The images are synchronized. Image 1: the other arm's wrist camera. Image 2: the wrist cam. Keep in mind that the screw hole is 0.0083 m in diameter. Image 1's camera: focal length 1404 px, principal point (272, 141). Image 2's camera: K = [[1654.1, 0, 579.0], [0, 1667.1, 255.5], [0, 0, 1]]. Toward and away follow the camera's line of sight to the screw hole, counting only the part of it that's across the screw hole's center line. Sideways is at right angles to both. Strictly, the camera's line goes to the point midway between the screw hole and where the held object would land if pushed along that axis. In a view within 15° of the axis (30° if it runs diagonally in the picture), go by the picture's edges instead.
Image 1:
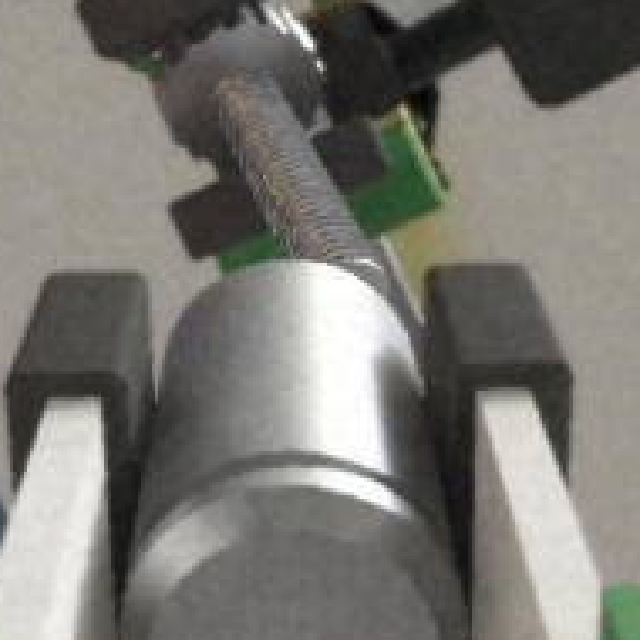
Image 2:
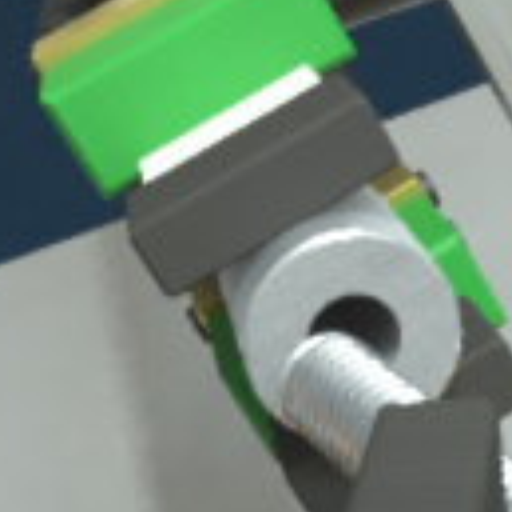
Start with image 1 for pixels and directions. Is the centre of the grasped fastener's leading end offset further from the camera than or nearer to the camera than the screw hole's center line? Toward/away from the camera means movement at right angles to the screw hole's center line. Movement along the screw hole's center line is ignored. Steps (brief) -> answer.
Image 1: leading end at (349, 297), screw hole at (288, 374)
Image 2: leading end at (323, 380), screw hole at (354, 339)
Let g be the gap along the axis, d the offset away from image 1's camera, and s the offset to the right in image 1
s ≈ 5.5 mm
In image 1 it looks 6.8 mm out along the axis: 0.46 g - 0.89 d + 0.05 s = 6.8
In image 2 it looks -3.4 mm across the axis (right is positive): -1.0 d = -3.4
Solving: g = 20.8 mm, d = 3.4 mm
Answer: further
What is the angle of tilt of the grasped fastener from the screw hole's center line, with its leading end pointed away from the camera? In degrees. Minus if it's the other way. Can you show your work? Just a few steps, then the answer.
Leading end at (349, 297)
30 mm back along its center line: (263, 132)
If it were straight, that would be at (335, 186)
The difference has a component of 64.3 px nearer to the camera
At about 8.62 px/mm, that's 64.3 / 8.62 = 7.5 mm
Its rear end leans asin(7.5 / 30) = 14° that way, so its leading end points further from the camera
Answer: 14
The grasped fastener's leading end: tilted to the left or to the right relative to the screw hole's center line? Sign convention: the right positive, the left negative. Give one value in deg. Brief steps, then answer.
Leading end at (349, 297)
30 mm back along its center line: (263, 132)
If it were straight, that would be at (335, 186)
The difference has a component of 67.5 px to the left
At about 9.1 px/mm, that's 67.5 / 9.1 = 7.4 mm
Its rear end leans asin(7.4 / 30) = 14° that way, so its leading end points to the right
Answer: 14
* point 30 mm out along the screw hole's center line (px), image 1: (284, 230)
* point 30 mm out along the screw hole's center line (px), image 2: (420, 462)
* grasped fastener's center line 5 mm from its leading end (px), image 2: (355, 407)
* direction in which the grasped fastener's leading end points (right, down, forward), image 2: [-0.58, -0.32, 0.75]
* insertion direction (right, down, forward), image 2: [-0.28, -0.24, 0.93]
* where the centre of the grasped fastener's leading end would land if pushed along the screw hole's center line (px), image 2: (289, 304)
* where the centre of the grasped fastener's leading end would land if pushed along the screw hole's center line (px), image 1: (363, 409)
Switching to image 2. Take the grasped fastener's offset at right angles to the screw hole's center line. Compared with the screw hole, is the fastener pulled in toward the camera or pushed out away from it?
Pulled in
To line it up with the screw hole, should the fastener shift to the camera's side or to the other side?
the other side
